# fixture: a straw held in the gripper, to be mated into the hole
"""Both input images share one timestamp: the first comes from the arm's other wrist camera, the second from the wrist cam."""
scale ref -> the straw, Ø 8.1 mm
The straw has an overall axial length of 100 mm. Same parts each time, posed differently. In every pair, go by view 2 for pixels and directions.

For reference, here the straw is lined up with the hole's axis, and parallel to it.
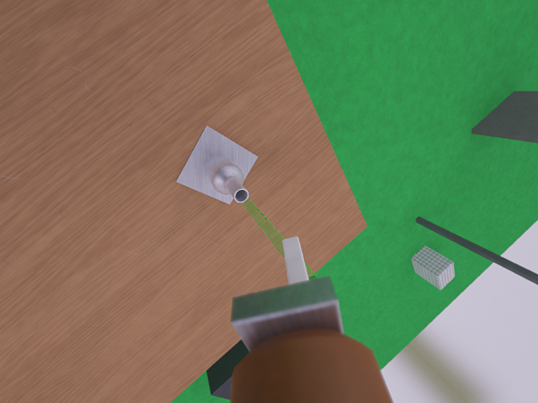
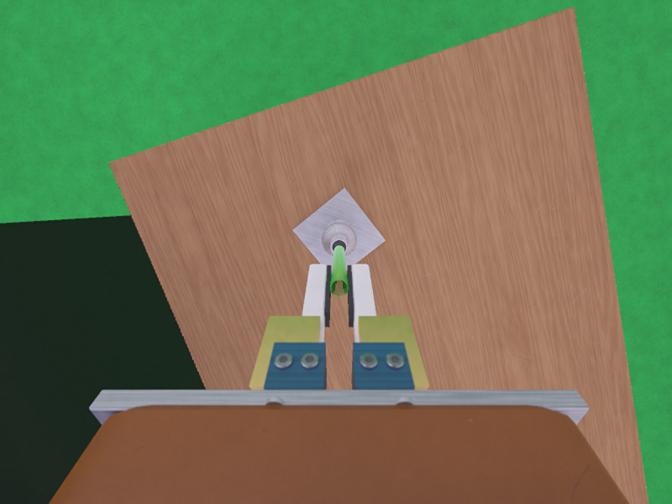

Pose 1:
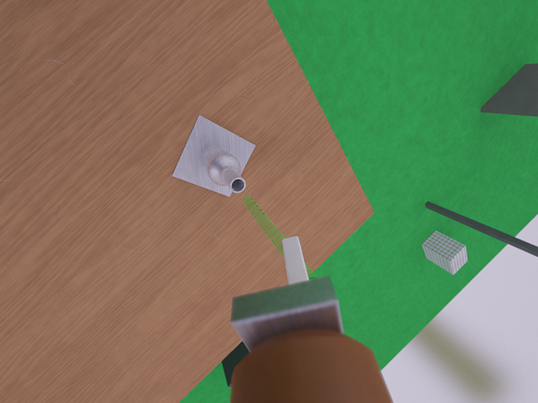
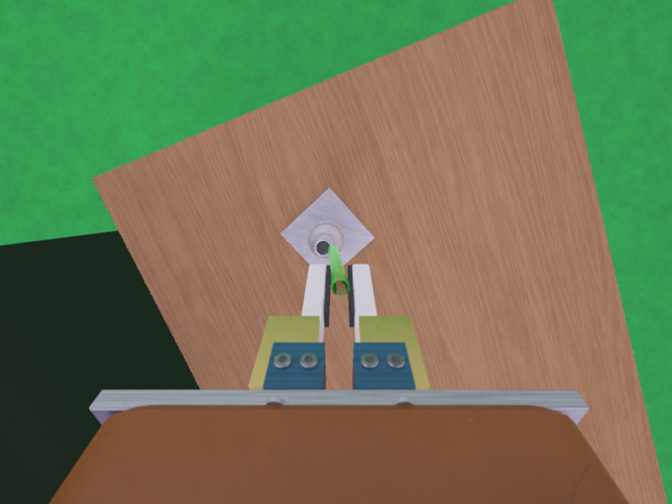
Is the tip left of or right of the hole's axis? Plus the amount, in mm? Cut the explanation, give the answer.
8.4 mm right

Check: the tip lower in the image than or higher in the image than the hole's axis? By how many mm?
0.4 mm higher

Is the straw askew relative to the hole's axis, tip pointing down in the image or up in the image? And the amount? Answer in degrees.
0°

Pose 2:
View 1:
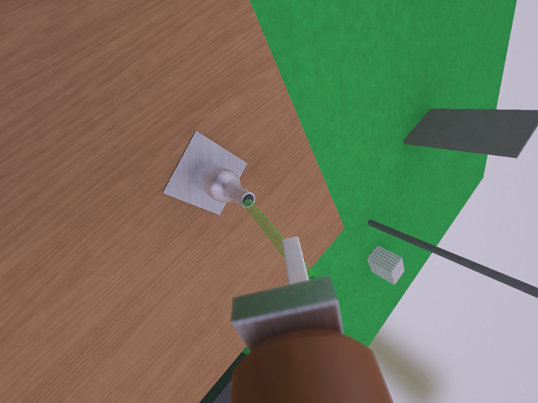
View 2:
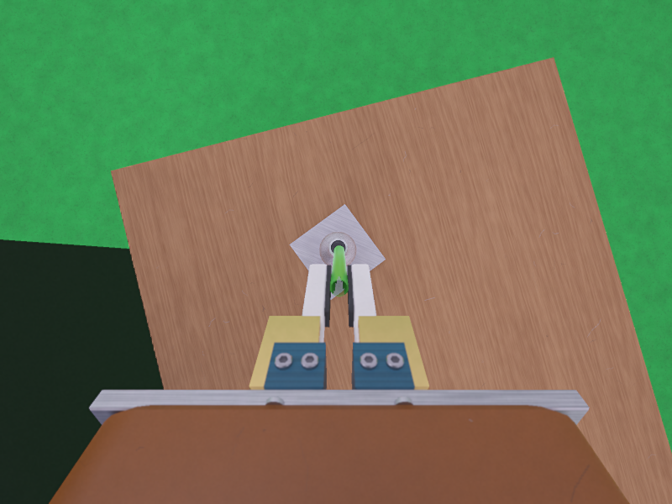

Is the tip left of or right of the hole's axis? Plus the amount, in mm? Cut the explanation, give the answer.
0.7 mm right

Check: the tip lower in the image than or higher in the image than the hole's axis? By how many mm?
2.6 mm lower

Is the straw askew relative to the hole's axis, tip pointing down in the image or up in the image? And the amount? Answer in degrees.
12° up

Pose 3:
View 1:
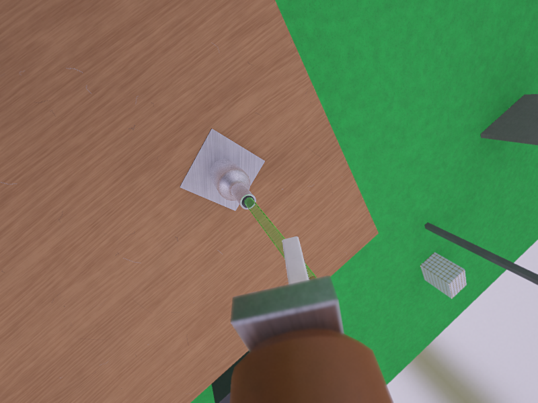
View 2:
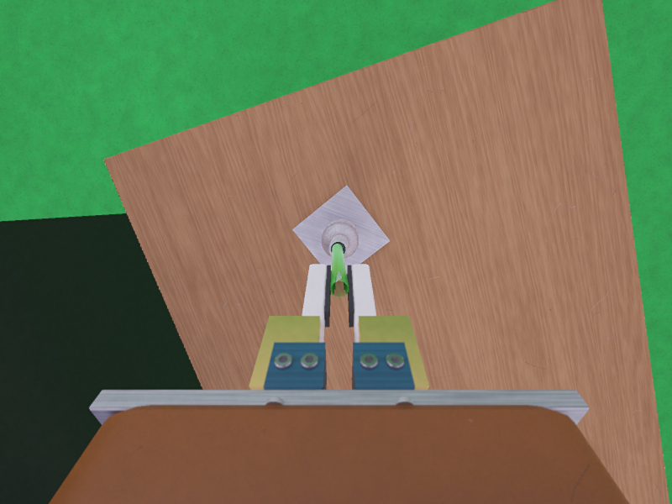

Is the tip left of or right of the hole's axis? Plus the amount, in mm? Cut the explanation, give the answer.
0.7 mm left

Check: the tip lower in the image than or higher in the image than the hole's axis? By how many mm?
0.4 mm higher

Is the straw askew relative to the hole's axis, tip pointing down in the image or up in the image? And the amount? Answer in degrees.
0°
